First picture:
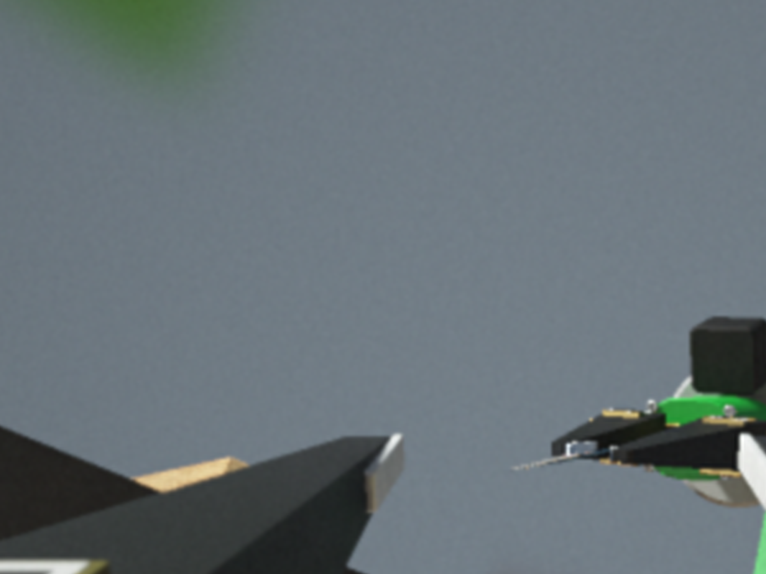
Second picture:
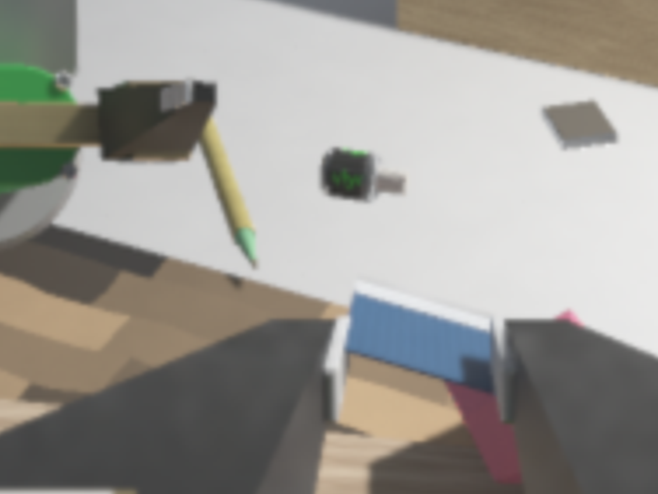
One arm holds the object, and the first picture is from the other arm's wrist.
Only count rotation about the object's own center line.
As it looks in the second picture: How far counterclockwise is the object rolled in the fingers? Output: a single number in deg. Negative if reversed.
-17
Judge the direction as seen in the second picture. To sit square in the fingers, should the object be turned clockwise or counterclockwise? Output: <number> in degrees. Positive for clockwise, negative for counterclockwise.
-17
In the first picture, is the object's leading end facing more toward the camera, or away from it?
toward
